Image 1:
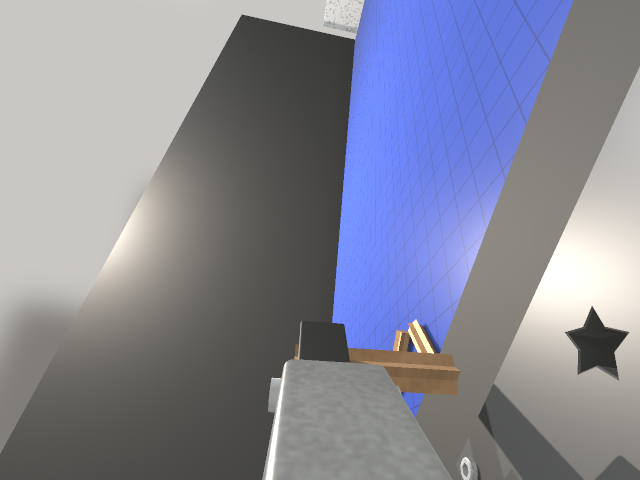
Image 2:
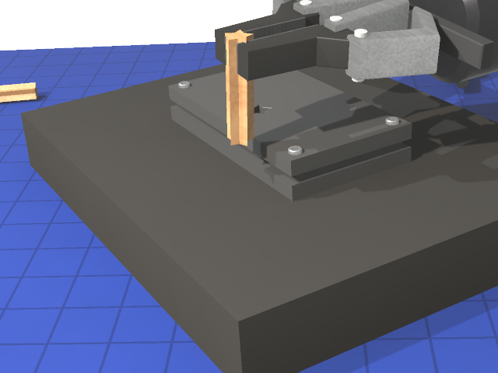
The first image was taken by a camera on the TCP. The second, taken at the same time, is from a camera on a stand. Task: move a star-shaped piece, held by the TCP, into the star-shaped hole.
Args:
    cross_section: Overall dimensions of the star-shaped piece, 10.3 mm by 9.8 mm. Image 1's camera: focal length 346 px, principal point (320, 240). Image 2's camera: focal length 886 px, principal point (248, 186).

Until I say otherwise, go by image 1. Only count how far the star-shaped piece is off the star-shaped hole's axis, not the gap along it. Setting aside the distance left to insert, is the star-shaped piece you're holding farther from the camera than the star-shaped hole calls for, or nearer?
Farther

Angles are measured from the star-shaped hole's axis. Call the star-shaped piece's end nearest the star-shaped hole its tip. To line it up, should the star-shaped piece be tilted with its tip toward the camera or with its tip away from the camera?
Tilt it 4° with its tip away from the camera.

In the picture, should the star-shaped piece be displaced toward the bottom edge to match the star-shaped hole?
No

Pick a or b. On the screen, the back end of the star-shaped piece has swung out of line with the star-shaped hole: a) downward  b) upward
a

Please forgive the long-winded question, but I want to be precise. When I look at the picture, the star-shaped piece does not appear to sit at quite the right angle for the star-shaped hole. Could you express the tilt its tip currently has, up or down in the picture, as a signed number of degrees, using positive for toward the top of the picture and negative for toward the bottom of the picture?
+5°
